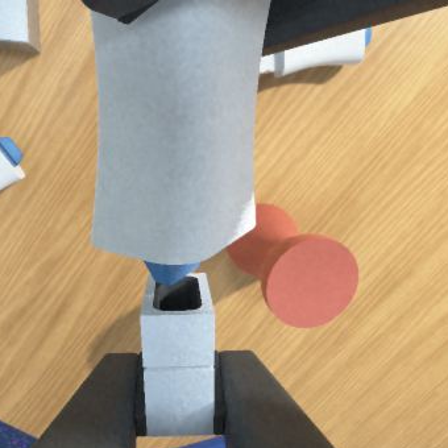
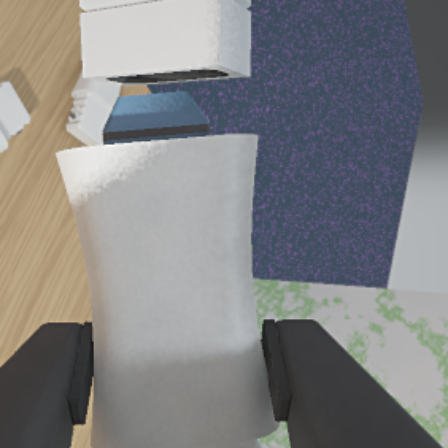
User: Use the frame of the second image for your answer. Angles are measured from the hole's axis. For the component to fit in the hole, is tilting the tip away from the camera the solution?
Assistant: No

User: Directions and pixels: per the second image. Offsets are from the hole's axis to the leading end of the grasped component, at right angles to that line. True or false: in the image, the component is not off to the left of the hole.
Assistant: False

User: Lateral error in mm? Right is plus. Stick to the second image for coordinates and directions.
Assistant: -2.2 mm

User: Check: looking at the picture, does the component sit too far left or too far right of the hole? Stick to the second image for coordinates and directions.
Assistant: Too far left

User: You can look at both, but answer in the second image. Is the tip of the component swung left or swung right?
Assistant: It's swung left.

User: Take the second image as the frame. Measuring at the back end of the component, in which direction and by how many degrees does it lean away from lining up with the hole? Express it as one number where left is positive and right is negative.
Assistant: -5°

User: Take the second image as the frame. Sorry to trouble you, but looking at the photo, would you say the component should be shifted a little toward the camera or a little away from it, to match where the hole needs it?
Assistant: toward

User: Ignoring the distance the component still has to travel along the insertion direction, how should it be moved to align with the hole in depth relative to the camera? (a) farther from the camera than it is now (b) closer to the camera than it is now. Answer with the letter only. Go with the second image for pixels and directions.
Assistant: b

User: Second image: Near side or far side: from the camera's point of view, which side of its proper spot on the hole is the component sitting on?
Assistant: Far side
